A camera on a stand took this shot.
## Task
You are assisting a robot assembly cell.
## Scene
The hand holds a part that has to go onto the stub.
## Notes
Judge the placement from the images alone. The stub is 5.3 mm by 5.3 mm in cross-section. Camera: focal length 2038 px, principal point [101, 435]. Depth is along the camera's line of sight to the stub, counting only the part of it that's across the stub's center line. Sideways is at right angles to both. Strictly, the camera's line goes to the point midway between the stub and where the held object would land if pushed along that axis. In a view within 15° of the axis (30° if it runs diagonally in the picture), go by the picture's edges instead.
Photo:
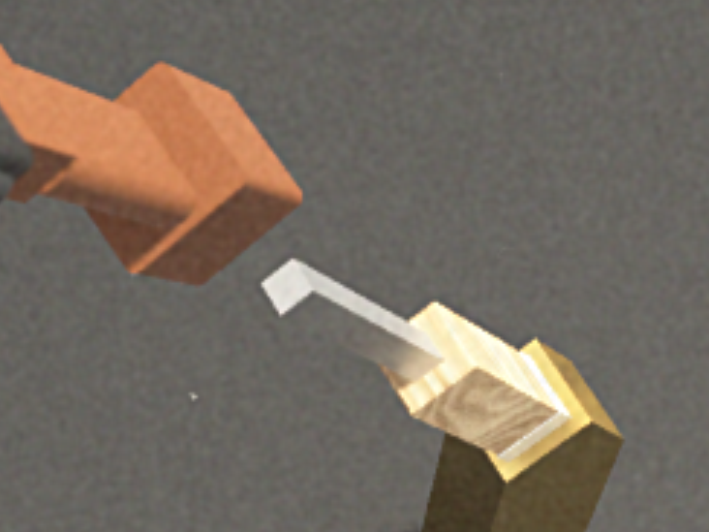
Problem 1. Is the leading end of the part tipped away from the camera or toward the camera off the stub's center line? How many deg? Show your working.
Leading end at [211, 189]
30 mm back along its center line: [86, 148]
If it were straight, that would be at [53, 97]
The difference has a component of 49.9 px toward the camera
At about 9.27 px/mm, that's 49.9 / 9.27 = 5.4 mm
Its tail end leans asin(5.4 / 30) = 10° that way, so its leading end points away from the camera
Answer: away, 10 deg
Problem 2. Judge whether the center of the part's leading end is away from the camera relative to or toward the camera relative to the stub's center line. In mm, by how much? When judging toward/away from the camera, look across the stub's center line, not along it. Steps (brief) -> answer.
Leading end at [211, 189], stub at [287, 286]
Gap along the axis ≈ 53.0 mm
Pushed straight on, it lands at [412, 305]
Its miss has a component of 119.0 px toward the camera
Scale that way ≈ 7.17 px/mm
Offset = 119.0 / 7.17 = 16.6 mm
Answer: toward, 16.6 mm
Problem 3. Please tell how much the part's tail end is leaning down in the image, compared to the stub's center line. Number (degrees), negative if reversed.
5
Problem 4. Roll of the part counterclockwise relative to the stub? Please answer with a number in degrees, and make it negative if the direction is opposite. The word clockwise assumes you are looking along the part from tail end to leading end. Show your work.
Across its leading end, its midline runs from [157, 234] to [266, 142]
Matched to the stub, that would run from [157, 233] to [267, 143]
So it's rolled about 1° counterclockwise
Answer: 1
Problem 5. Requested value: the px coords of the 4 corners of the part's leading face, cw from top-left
[119, 179], [226, 87], [308, 199], [197, 290]
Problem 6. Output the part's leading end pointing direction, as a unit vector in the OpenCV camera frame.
[0.41, 0.01, 0.91]
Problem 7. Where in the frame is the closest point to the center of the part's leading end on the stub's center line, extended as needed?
[68, 171]
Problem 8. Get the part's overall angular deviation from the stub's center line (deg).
11 deg
